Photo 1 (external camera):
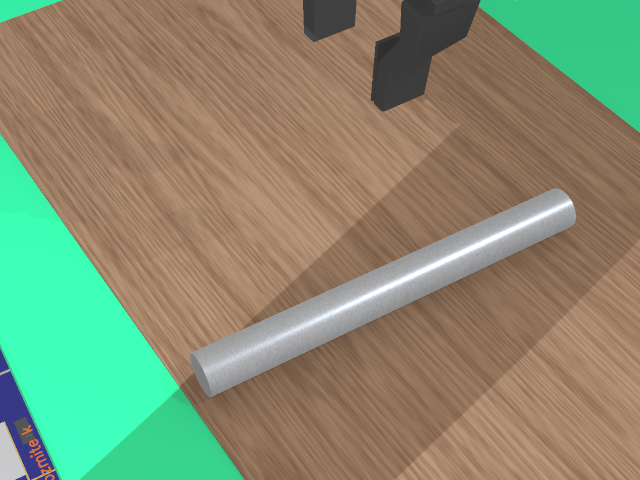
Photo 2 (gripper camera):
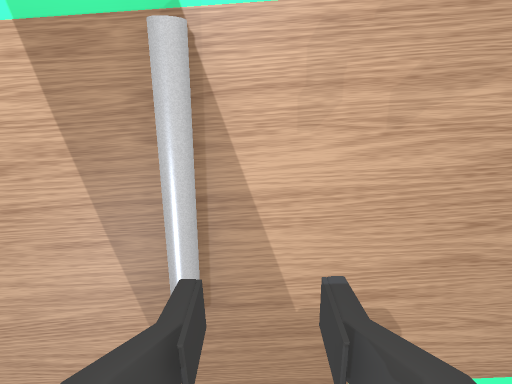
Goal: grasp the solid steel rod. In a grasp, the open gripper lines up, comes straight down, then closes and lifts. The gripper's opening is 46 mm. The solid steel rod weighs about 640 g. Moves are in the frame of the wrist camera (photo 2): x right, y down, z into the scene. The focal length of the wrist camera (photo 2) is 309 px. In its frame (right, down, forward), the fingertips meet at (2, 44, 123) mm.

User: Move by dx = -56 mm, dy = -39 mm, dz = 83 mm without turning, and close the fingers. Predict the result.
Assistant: It slips out of the fingers as they lift.

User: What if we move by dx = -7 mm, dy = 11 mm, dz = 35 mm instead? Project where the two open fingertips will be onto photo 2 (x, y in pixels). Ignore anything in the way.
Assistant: (201, 300) and (291, 298)

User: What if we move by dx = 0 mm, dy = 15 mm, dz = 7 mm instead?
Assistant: (207, 333) and (316, 331)
